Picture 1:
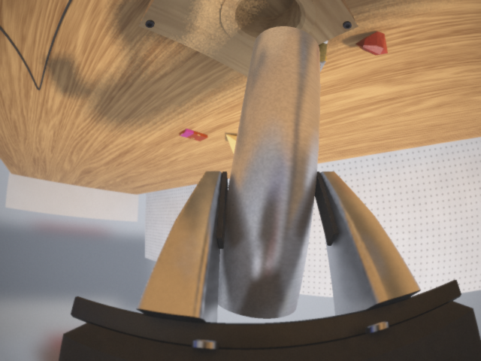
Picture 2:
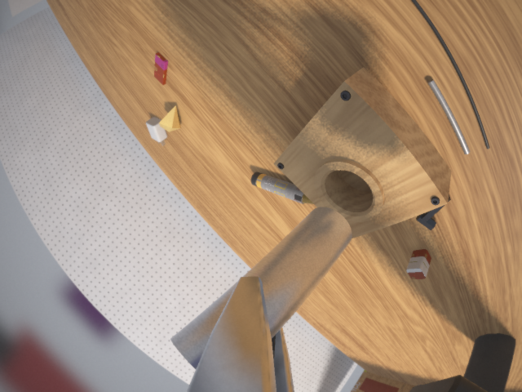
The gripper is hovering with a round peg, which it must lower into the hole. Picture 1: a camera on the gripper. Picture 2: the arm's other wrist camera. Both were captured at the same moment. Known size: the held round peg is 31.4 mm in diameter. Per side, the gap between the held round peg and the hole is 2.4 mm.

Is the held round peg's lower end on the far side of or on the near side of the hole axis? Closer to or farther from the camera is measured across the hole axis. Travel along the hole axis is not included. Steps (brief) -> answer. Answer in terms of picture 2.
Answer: Picture 2: tip at (329, 228), hole at (346, 194)
Picture 1: tip at (286, 50), hole at (268, 18)
Let g be the gap along the axis, d the offset away from picture 2's camera, and s the offset to the right in picture 2
s ≈ 2.6 mm
In picture 2 it looks 23.4 mm out along the axis: 0.74 g + 0.67 d - 0.01 s = 23.4
In picture 1 it looks 6.6 mm across the axis (right is positive): 0.84 d + 0.54 s = 6.6
Solving: g = 26.1 mm, d = 6.2 mm
Final answer: Far side
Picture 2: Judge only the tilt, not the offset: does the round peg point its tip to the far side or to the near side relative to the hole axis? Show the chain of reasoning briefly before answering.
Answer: If it were straight, the round peg would be seen about 57° from end-on
It's seen about 49° from end-on
Its back end leans 57 - 49 = 8° to the near side, so its tip points to the far side
Final answer: Far side
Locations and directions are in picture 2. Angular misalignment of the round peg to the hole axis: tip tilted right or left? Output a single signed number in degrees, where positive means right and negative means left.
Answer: 5
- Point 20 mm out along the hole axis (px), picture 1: (271, 41)
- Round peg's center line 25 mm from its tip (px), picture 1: (282, 92)
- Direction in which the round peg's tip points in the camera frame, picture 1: [0.15, -0.97, 0.17]
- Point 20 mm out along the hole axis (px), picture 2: (333, 214)
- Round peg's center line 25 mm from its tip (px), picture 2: (307, 253)
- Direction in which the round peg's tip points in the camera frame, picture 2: [0.66, -0.49, 0.57]
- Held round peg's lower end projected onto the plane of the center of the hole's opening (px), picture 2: (346, 201)
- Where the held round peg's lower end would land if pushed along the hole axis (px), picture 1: (281, 19)
